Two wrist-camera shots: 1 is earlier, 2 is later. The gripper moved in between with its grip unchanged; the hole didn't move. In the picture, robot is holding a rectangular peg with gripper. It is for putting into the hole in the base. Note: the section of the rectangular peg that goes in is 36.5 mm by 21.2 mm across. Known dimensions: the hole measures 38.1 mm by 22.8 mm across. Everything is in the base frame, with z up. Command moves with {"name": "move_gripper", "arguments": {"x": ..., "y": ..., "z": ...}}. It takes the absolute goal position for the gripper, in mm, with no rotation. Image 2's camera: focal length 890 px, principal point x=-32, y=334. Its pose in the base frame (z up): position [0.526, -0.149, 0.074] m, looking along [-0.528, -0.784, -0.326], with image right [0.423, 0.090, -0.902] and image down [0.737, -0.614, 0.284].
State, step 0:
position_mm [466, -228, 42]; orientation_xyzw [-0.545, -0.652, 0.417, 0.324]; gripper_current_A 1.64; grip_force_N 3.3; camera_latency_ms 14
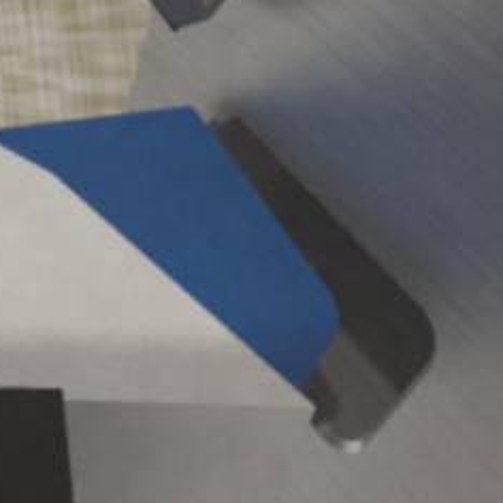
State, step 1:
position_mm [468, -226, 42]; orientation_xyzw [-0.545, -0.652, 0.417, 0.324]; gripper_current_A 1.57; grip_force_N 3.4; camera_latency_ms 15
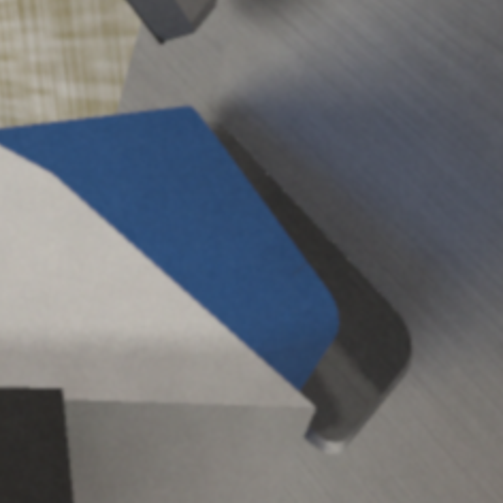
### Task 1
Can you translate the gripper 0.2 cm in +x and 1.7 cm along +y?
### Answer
{"name": "move_gripper", "arguments": {"x": 470, "y": -209, "z": 42}}

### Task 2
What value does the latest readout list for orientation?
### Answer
[-0.545, -0.652, 0.417, 0.324]

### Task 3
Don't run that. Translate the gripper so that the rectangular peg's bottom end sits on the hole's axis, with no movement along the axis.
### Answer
{"name": "move_gripper", "arguments": {"x": 471, "y": -230, "z": 42}}

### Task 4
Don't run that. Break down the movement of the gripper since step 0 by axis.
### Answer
[2, 2, 0]
